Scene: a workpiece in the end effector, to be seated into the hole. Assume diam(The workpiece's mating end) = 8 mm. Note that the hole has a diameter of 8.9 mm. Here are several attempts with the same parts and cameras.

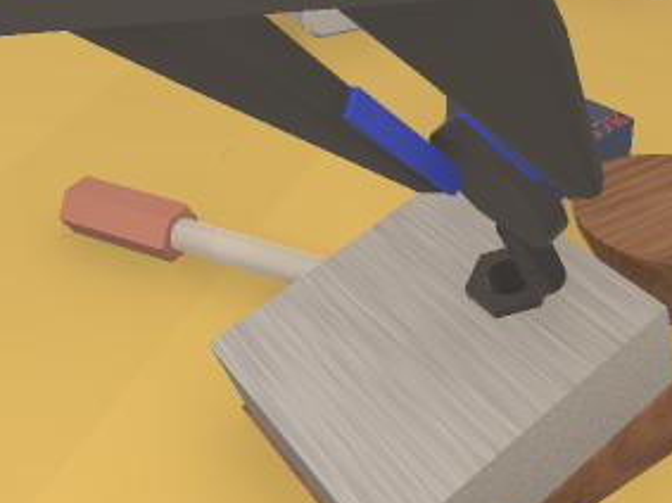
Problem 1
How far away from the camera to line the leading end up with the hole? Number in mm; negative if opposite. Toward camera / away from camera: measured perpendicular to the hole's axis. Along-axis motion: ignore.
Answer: 4.0
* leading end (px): (547, 279)
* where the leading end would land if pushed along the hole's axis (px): (548, 282)

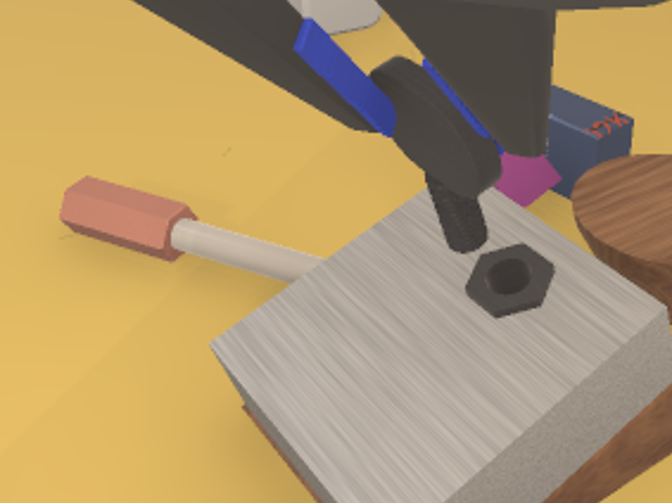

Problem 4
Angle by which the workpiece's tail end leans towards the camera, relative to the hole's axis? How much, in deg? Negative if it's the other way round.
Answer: 0
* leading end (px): (467, 238)
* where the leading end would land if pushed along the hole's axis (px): (481, 281)

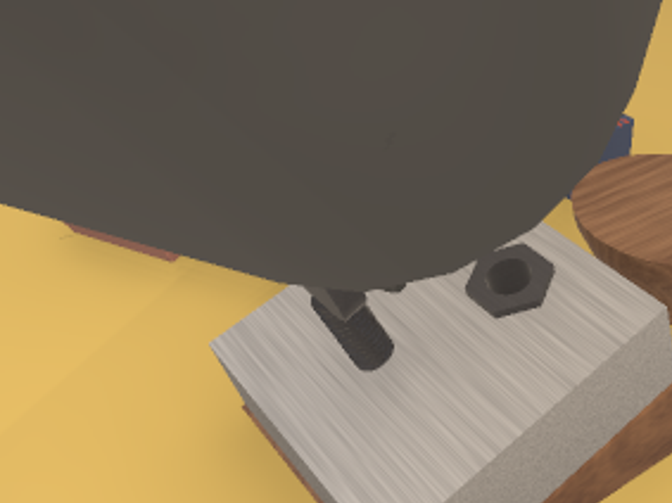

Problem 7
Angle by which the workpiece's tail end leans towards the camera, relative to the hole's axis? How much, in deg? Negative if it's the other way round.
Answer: -7

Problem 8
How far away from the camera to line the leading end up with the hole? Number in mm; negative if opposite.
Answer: 6.8
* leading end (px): (375, 354)
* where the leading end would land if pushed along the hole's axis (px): (376, 357)

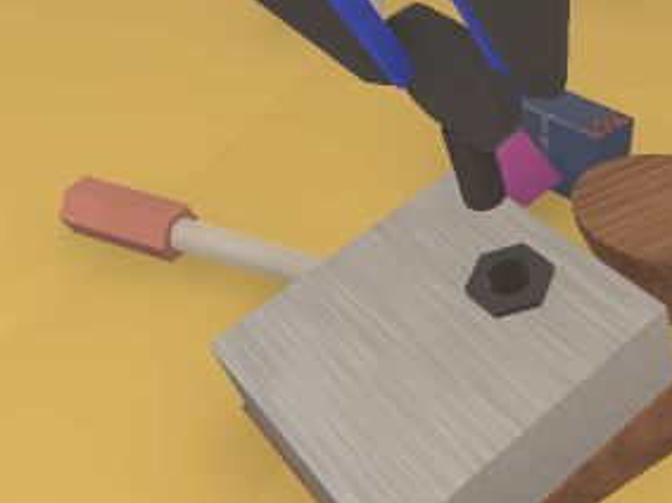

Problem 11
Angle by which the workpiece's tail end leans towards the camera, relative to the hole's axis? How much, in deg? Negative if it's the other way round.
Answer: 0

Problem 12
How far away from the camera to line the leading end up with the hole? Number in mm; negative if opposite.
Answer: 0.0
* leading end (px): (485, 196)
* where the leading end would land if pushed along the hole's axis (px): (508, 276)
